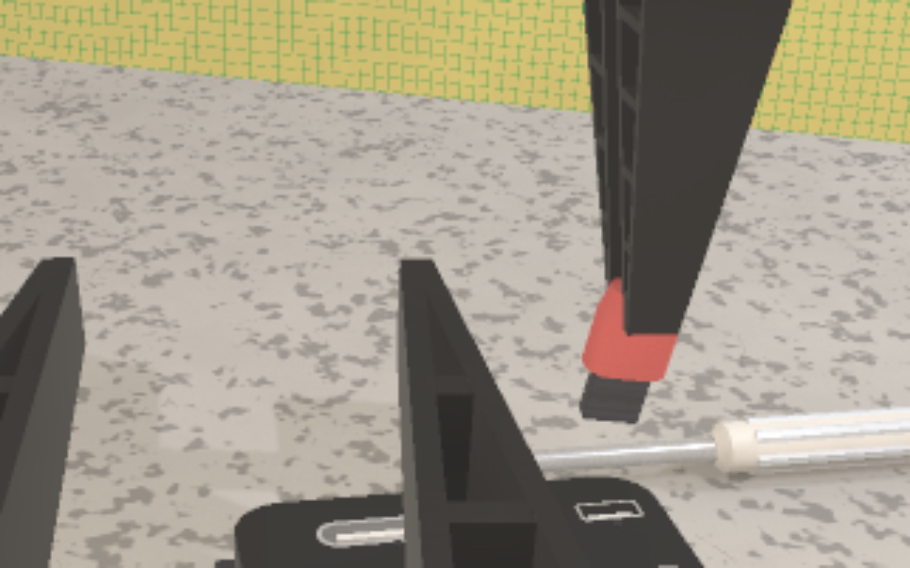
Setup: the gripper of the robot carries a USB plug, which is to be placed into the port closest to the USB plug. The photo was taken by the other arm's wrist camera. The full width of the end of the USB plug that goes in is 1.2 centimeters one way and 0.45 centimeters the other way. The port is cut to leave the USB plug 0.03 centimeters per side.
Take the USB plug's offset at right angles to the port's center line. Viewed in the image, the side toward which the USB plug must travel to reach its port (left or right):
Right
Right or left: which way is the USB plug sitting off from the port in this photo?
left
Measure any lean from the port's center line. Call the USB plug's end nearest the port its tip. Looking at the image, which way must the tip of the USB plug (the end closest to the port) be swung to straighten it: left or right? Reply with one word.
right
